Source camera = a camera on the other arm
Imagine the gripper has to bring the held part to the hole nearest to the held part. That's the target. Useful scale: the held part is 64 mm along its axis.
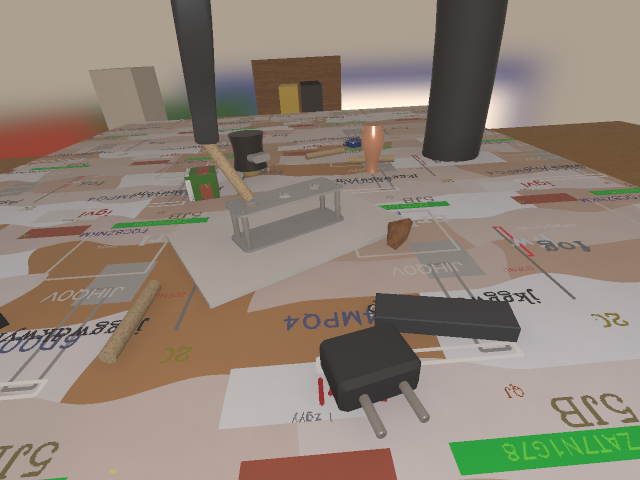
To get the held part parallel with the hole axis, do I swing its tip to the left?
Yes
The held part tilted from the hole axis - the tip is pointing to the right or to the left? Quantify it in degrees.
28° right
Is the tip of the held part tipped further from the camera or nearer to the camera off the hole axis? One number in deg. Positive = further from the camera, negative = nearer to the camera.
-20
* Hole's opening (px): [250, 204]
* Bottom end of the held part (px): [250, 199]
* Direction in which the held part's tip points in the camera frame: [0.56, 0.79, 0.24]
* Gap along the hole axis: 3 mm
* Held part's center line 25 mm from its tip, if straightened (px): [245, 169]
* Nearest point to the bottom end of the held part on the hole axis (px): [250, 200]
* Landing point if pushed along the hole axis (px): [251, 203]
